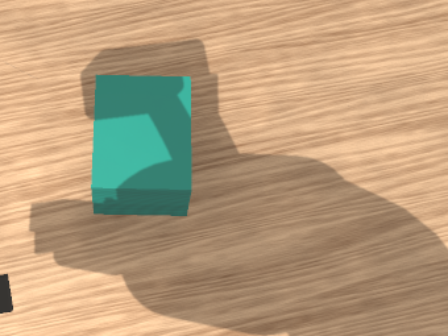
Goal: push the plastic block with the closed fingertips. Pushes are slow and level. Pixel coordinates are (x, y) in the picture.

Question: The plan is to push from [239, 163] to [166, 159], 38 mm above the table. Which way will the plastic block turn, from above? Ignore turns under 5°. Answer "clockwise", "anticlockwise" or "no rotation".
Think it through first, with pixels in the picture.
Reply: In the picture, it goes mostly left.
The center of mass is at [141, 146]. Projected to the push's height, it's at [142, 135].
The push's line passes below the center of mass.
Pushing left, below the center of mass, turns it clockwise.
Answer: clockwise
